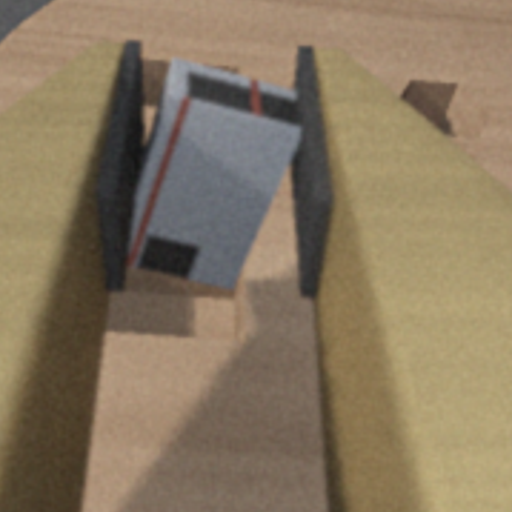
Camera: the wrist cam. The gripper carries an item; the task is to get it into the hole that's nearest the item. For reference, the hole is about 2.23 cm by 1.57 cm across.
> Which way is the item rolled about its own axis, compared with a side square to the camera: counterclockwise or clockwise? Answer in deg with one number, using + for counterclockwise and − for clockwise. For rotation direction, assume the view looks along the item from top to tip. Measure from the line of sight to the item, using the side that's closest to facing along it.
12
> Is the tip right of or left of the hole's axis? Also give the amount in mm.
1 mm right
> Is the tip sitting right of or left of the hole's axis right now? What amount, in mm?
1 mm right
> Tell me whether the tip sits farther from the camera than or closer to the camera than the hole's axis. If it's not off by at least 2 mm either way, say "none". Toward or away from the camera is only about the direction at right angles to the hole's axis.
closer
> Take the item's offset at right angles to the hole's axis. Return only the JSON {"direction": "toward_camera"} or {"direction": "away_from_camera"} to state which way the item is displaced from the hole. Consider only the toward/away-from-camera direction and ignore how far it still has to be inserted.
{"direction": "toward_camera"}
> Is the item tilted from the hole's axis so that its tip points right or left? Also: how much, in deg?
11° left
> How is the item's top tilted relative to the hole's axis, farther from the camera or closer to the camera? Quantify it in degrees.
9° farther
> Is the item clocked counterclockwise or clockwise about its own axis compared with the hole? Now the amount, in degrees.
1° clockwise
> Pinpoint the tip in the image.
(175,253)
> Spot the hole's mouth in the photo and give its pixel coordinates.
(166,287)
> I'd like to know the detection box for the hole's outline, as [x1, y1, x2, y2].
[79, 238, 245, 341]
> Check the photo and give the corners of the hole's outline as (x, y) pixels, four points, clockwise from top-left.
(95,238), (244,250), (245,341), (79,329)
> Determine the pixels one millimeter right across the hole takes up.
7.1
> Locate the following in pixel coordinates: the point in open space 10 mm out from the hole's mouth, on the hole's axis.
(171,241)
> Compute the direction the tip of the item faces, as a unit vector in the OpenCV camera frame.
[-0.30, 0.82, 0.49]
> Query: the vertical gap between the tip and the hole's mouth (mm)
12
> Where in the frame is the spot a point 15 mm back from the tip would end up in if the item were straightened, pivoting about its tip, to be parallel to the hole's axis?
(184,170)
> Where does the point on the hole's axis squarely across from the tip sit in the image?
(172,229)
